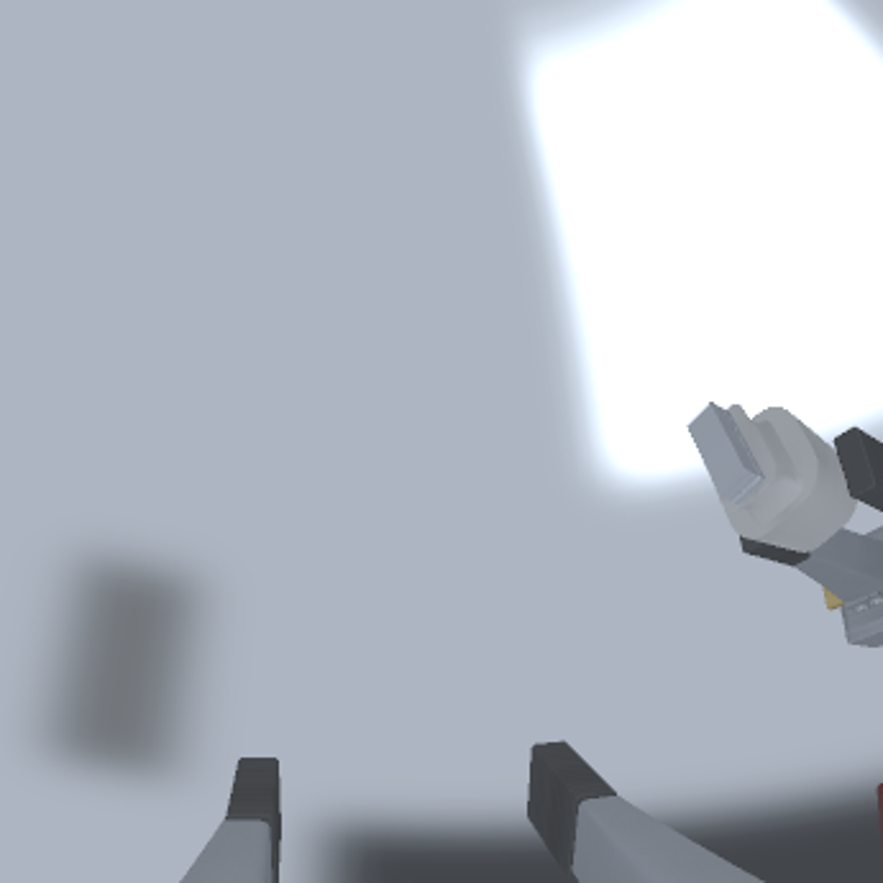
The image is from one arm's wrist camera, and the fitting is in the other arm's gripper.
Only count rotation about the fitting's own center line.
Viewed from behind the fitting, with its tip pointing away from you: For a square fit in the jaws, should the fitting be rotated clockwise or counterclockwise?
counterclockwise
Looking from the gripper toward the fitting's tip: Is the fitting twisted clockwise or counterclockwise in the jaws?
clockwise
